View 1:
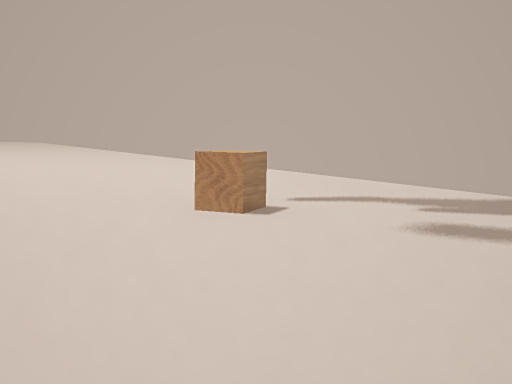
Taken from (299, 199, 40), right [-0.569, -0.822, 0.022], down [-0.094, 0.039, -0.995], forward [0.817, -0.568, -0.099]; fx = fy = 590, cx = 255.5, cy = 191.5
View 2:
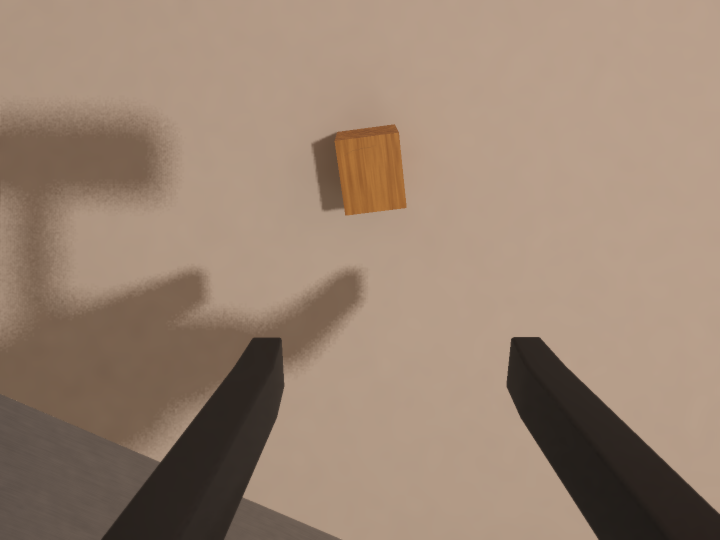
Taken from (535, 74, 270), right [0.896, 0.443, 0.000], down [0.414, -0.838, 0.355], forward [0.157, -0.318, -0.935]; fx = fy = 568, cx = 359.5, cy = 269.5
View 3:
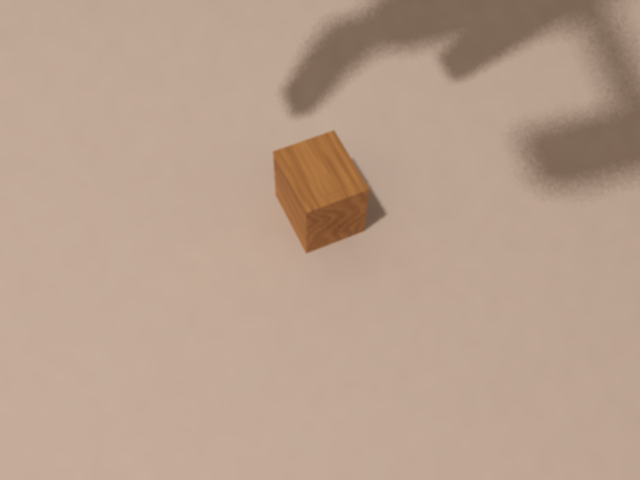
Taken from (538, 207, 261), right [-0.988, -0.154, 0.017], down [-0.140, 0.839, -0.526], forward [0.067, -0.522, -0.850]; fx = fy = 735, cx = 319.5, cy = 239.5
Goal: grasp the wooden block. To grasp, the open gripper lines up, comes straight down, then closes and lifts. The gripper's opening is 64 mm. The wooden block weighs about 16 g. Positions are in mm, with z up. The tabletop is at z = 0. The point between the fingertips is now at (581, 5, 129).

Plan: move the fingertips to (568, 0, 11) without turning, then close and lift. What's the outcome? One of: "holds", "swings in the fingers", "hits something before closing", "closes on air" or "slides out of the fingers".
closes on air

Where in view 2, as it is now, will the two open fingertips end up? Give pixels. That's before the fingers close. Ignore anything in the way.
(285, 235) and (419, 235)

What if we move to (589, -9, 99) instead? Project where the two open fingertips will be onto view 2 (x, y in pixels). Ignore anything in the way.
(300, 359) and (486, 359)

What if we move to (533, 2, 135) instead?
(108, 310) and (352, 310)

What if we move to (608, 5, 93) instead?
(366, 341) and (548, 340)

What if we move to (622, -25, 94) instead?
(366, 421) and (539, 421)

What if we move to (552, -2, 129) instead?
(179, 342) and (407, 342)
